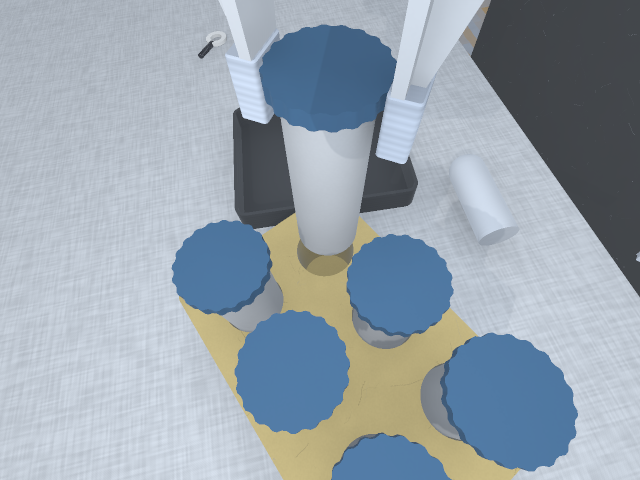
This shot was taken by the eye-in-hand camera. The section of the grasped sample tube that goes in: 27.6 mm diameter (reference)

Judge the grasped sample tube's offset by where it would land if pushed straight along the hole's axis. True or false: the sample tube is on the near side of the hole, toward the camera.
False
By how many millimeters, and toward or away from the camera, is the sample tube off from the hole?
4.5 mm away from the camera.
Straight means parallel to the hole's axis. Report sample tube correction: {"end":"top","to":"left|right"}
{"end":"top","to":"left"}
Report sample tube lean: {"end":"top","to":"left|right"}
{"end":"top","to":"right"}
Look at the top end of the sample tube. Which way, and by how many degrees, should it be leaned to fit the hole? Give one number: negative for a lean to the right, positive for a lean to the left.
+3°
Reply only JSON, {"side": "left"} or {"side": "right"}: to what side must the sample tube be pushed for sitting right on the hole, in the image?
{"side": "left"}
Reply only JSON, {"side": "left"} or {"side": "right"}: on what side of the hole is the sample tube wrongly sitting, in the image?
{"side": "right"}
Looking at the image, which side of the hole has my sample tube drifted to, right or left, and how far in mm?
Right, 2.1 mm
